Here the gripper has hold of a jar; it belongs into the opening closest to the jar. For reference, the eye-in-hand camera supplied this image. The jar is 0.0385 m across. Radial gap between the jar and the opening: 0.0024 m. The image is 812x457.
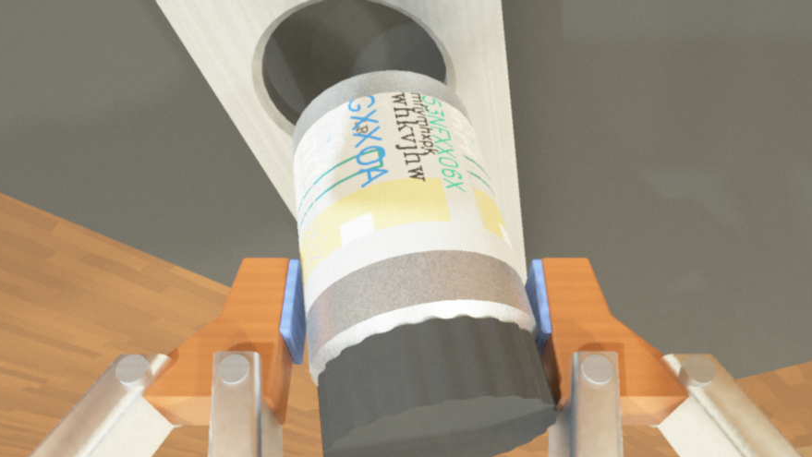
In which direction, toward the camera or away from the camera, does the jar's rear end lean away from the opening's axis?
toward
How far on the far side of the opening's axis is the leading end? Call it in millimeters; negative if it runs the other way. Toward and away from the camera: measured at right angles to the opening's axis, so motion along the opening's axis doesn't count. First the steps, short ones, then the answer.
Leading end at [382, 138], opening at [355, 89]
Gap along the axis ≈ 17.2 mm
Pushed straight in, it lands at [384, 84]
Its miss has a component of 6.7 px toward the camera
Scale that way ≈ 3.39 px/mm
Offset = 6.7 / 3.39 = 2.0 mm
Answer: -2.0
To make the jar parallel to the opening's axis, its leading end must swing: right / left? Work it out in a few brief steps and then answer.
Leading end at [382, 138]
50 mm back along its center line: [423, 346]
If it were straight, that would be at [373, 351]
The difference has a component of 49.4 px right
At about 5.85 px/mm, that's 49.4 / 5.85 = 8.4 mm
Its rear end leans asin(8.4 / 50) = 10° that way, so its leading end points left
Answer: right
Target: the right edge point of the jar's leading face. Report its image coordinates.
[458, 135]
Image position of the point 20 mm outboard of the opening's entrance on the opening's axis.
[349, 152]
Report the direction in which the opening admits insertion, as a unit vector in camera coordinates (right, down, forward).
[0.00, -0.84, 0.54]
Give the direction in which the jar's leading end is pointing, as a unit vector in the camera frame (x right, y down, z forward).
[-0.17, -0.83, 0.54]
